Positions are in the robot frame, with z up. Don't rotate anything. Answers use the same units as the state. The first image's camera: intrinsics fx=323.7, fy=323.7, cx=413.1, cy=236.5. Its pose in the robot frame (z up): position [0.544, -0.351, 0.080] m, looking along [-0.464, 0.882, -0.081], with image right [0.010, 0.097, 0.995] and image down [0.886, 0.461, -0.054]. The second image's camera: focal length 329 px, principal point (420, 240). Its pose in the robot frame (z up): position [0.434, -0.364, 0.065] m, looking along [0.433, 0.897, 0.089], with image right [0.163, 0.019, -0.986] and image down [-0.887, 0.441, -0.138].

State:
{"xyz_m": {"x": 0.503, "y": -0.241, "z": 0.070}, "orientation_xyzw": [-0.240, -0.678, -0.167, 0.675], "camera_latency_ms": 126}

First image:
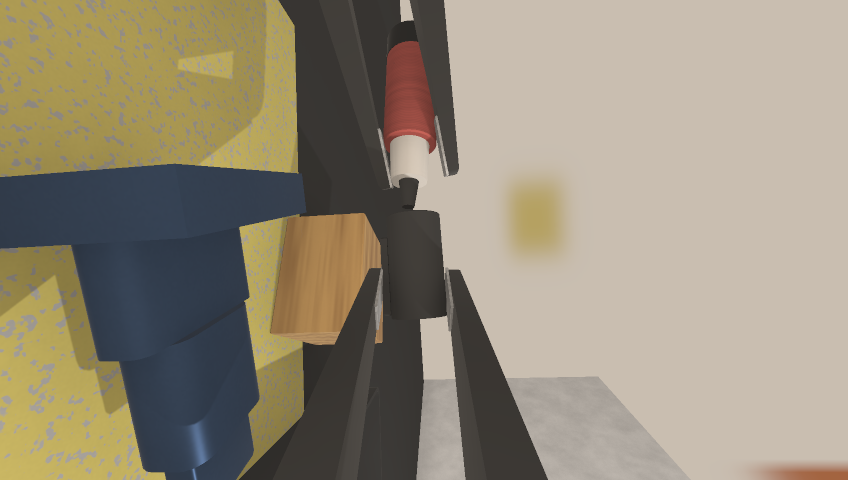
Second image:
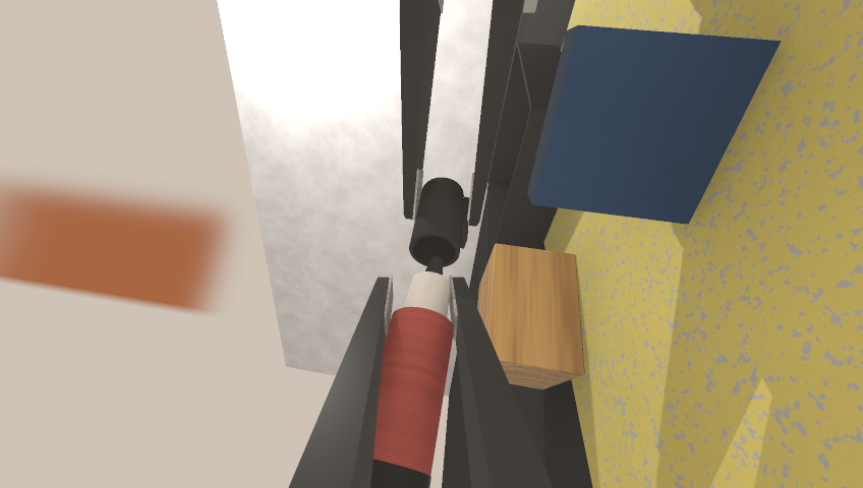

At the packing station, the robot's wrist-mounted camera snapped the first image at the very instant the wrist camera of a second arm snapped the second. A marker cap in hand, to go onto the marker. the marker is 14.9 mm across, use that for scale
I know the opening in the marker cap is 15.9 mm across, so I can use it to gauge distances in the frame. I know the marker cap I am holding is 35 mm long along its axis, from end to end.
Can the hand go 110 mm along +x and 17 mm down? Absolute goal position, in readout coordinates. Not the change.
{"x": 0.613, "y": -0.241, "z": 0.053}
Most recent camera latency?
126 ms
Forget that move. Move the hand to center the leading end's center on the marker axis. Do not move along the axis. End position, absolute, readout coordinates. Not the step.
{"x": 0.503, "y": -0.241, "z": 0.068}
